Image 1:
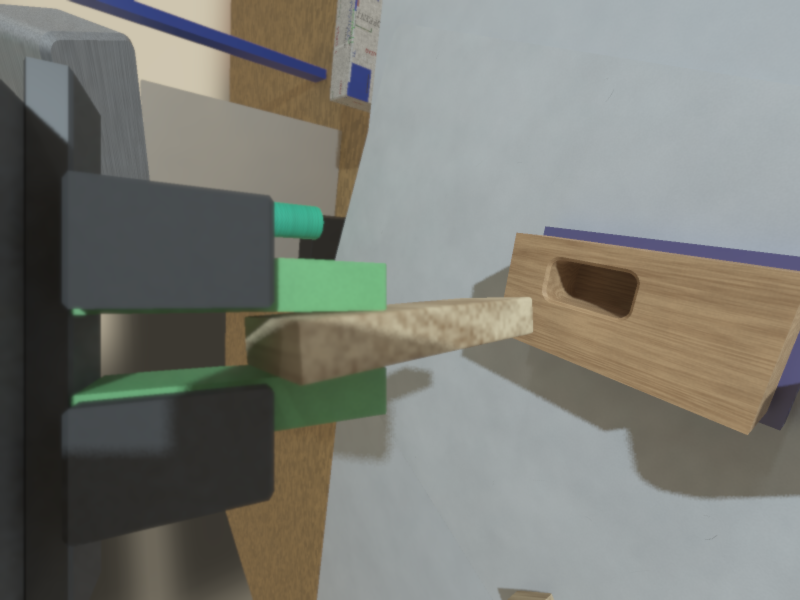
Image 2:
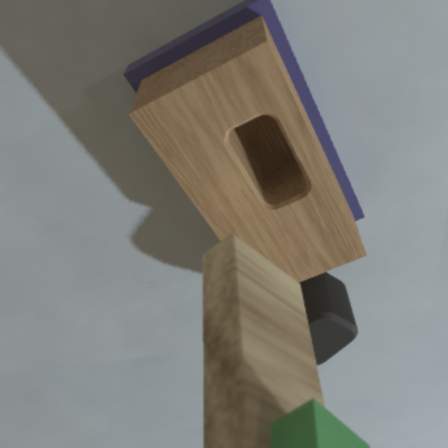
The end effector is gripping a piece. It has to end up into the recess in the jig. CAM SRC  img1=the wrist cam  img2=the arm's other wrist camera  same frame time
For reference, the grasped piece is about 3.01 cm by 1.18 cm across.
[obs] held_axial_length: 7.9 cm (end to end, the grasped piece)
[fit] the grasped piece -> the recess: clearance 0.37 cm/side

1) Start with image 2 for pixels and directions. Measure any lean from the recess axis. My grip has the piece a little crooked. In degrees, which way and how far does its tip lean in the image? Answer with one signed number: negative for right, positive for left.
2°
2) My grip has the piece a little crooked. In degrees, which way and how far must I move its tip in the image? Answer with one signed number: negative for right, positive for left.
-2°
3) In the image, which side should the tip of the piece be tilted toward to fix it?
Right
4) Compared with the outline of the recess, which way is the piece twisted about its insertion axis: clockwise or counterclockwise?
It's twisted counterclockwise.
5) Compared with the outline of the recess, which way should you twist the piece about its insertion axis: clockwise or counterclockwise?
Twist it clockwise.
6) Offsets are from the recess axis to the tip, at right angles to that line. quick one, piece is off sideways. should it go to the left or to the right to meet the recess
to the right
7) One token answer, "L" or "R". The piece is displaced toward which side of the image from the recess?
L
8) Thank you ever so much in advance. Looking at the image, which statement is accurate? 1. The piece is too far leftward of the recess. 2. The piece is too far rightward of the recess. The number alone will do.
1
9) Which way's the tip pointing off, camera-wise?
Toward the camera.
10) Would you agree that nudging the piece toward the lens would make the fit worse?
No
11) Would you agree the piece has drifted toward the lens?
No
